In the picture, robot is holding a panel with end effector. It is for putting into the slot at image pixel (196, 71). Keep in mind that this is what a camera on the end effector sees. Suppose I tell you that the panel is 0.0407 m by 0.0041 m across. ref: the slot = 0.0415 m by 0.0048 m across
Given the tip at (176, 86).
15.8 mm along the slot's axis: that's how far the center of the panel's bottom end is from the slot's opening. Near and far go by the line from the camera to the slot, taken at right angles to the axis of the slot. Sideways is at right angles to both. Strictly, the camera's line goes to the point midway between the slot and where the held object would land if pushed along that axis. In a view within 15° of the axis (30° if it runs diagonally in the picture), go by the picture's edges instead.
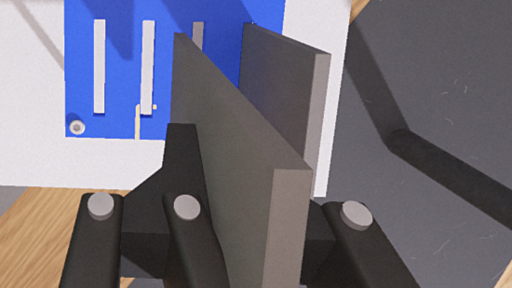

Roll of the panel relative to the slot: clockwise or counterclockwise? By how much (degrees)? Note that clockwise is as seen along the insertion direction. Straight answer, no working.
0 deg
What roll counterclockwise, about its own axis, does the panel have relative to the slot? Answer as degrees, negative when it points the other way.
0
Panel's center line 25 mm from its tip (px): (186, 110)
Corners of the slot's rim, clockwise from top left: (193, 21), (205, 22), (199, 118), (188, 118)
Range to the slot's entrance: 15.5 cm
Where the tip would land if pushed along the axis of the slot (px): (172, 74)
